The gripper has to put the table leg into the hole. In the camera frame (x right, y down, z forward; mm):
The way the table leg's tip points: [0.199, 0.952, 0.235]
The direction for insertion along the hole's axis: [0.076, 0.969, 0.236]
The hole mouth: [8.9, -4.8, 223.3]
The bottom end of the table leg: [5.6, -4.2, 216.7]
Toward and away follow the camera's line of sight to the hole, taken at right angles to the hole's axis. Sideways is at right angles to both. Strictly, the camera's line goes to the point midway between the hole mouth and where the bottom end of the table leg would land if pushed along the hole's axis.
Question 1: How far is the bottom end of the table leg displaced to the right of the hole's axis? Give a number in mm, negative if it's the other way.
-3

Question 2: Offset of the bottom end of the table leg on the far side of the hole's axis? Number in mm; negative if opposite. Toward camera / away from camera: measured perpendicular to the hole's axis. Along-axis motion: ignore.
-7

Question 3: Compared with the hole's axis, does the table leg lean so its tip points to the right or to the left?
right

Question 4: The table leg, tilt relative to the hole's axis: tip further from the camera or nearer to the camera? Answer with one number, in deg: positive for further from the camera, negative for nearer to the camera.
0.3
